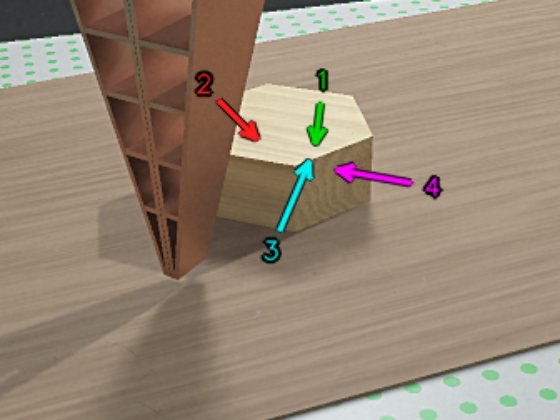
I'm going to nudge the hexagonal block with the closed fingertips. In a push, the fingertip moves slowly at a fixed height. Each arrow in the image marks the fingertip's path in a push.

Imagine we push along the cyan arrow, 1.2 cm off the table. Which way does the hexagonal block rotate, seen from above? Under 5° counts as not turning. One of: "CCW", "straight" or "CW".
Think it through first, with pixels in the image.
The push goes from (280, 229) to (308, 162).
In the image, it goes mostly up.
The center of mass is at (280, 153). Projected to the push's height, it's at (280, 159).
The push's line passes right of the center of mass.
Pushing up, right of the center of mass, turns it counterclockwise.
Answer: CCW
